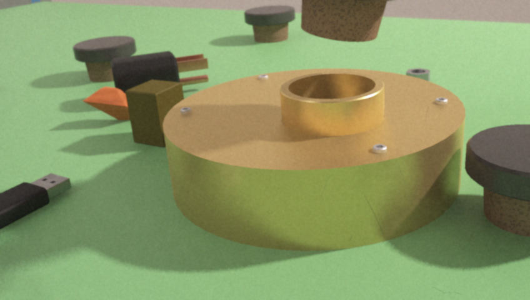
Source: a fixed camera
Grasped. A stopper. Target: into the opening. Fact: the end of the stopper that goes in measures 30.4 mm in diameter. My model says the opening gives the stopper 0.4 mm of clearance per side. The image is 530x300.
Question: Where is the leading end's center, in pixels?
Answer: [338, 31]
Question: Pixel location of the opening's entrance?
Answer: [331, 85]
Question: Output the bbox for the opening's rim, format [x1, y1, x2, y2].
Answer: [288, 73, 375, 99]
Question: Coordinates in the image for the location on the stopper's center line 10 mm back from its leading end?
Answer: [343, 4]
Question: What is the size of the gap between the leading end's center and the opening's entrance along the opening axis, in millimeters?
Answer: 16.6
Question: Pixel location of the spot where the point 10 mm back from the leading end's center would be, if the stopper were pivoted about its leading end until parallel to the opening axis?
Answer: [338, 3]
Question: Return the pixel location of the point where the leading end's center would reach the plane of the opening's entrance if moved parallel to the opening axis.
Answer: [339, 74]
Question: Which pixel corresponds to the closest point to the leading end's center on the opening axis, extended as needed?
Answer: [330, 39]
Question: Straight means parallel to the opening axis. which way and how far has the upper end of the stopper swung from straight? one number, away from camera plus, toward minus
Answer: -2°
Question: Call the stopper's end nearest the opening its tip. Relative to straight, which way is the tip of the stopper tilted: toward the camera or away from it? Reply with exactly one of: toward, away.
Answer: away
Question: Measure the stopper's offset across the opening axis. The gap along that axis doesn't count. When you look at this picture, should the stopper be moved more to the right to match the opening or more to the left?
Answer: left
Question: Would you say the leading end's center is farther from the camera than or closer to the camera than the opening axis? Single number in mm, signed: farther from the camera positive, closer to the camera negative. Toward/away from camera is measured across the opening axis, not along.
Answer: 13.9
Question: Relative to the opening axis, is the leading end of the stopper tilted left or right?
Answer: Left
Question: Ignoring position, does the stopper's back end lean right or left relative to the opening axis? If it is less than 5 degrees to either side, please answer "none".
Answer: Right
